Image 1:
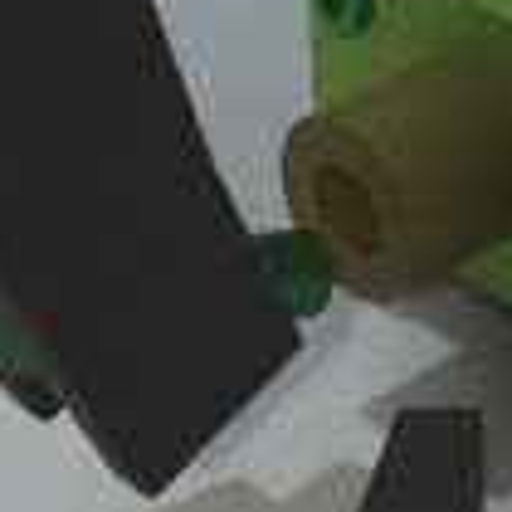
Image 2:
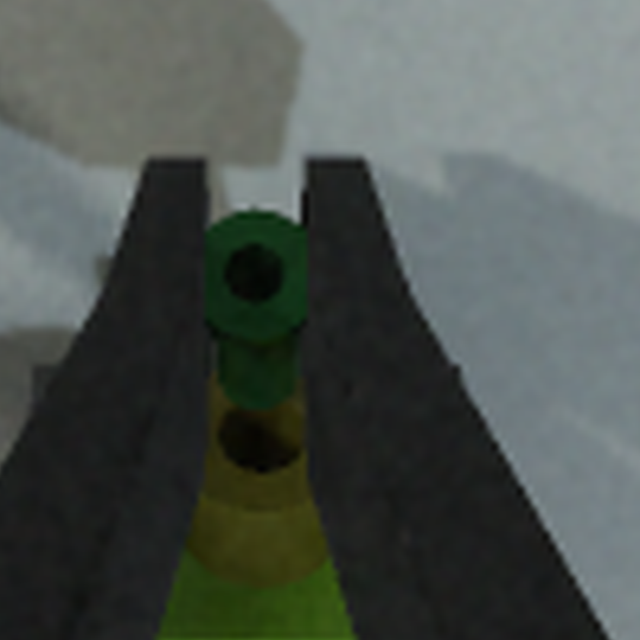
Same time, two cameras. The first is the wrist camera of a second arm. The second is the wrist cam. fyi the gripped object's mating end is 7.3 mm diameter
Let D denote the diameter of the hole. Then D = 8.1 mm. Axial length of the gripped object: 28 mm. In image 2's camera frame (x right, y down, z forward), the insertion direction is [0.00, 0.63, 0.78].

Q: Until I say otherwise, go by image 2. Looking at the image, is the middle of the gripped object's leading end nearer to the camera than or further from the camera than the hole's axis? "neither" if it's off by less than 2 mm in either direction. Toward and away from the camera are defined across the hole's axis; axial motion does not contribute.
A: Further
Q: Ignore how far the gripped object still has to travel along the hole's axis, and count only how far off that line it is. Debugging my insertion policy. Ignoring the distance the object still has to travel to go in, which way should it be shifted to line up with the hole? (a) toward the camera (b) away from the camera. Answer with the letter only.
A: a
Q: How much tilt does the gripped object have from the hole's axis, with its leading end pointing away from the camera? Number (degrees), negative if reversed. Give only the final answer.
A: 21
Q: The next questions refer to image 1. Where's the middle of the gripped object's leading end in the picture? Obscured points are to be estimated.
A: [300, 274]
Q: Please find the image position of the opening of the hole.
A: [347, 211]
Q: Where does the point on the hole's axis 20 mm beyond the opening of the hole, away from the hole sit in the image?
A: [149, 313]
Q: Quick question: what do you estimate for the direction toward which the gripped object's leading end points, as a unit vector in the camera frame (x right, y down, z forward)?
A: [0.62, -0.17, 0.76]
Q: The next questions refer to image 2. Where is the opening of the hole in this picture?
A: [262, 434]
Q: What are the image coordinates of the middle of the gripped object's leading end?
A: [257, 369]
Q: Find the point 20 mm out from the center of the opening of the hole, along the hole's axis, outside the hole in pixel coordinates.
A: [263, 298]
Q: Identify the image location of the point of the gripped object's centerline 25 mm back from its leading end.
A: [255, 285]
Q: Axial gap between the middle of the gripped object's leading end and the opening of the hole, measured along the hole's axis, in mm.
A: 5 mm
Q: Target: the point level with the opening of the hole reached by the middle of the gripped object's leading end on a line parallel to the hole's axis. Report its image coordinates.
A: [257, 404]
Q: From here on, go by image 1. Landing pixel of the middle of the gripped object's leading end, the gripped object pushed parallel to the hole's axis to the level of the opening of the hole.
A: [352, 247]
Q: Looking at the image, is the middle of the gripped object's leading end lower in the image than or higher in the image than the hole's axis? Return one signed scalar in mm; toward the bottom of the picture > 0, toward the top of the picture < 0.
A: 3
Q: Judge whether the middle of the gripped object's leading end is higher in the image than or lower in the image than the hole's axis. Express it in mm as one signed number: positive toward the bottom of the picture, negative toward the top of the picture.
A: 3
